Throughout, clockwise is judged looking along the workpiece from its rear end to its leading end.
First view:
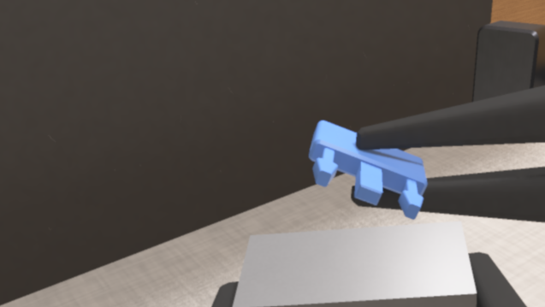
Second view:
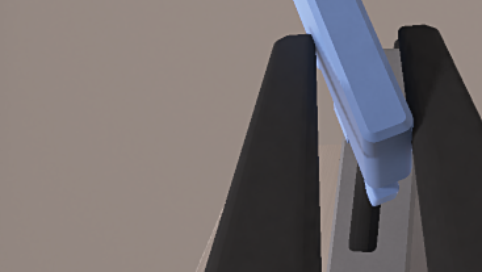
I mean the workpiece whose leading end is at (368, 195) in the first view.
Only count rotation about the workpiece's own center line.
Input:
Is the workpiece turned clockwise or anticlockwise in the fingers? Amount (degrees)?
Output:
anticlockwise, 17 deg

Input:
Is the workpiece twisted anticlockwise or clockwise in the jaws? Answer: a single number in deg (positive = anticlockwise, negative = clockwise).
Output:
17
